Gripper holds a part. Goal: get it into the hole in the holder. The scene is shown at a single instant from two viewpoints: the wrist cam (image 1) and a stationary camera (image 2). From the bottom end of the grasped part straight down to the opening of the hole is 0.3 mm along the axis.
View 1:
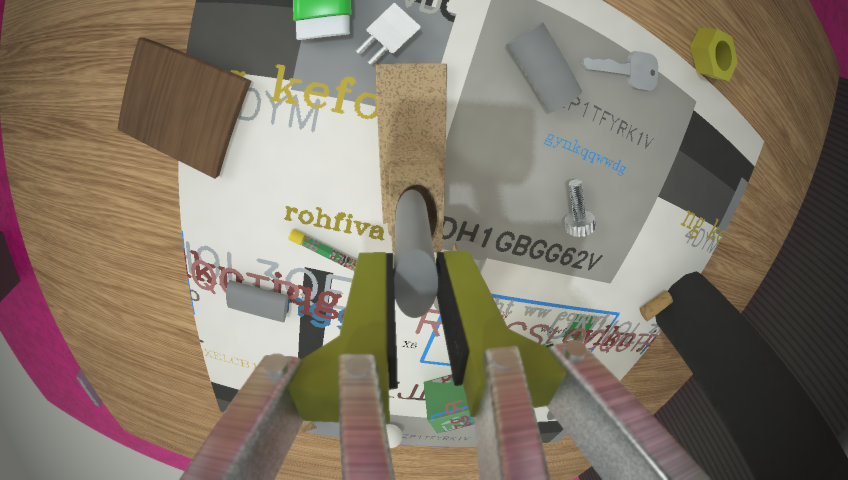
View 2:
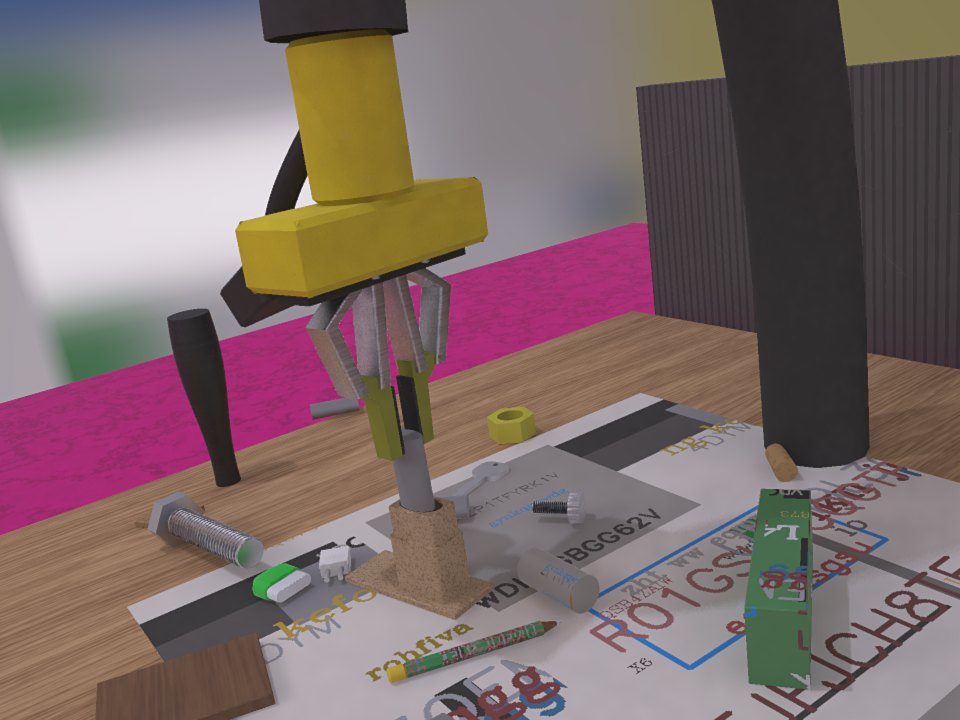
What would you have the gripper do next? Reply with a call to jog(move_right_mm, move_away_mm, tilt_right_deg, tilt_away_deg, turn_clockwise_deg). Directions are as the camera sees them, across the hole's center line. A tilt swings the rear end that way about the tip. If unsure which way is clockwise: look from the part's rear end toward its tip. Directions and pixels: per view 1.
jog(2.2, 0.4, 1, 0, -2)
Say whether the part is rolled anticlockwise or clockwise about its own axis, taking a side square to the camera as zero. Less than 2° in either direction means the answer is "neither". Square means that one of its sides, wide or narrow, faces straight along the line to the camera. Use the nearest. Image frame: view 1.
Clockwise
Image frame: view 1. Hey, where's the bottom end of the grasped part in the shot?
(411, 218)
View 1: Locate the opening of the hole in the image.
(417, 218)
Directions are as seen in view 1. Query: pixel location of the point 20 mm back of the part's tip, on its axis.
(413, 245)
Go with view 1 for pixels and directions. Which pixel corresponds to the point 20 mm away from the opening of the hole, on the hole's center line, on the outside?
(421, 245)
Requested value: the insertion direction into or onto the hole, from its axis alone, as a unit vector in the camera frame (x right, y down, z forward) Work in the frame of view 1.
[-0.07, -0.49, 0.87]
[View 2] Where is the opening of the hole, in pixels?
(420, 503)
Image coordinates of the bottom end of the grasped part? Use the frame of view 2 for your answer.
(417, 505)
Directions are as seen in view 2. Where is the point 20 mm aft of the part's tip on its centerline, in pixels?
(411, 471)
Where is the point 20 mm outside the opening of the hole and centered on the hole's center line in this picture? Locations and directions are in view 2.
(415, 470)
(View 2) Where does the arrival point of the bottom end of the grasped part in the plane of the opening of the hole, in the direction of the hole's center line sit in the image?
(417, 505)
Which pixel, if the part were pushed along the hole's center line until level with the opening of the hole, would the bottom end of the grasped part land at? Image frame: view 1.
(411, 218)
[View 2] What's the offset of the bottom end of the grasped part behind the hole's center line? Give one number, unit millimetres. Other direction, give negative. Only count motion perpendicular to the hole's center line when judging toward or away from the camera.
-1
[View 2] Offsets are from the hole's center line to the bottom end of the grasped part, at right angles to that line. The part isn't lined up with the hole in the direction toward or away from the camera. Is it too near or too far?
Too near
